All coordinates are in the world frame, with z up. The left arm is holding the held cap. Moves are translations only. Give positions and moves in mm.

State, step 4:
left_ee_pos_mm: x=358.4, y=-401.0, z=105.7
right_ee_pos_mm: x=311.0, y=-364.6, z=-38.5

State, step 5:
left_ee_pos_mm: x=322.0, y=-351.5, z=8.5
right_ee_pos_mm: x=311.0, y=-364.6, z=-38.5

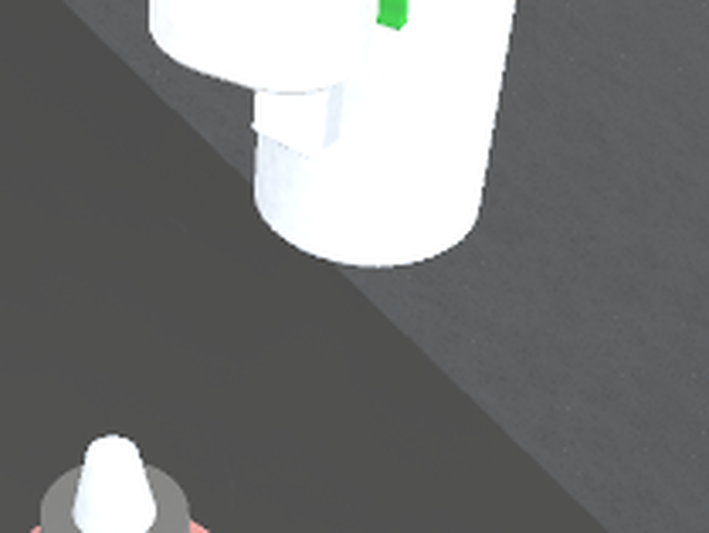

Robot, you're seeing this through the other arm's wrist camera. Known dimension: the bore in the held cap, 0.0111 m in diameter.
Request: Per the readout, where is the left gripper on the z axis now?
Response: 8.5
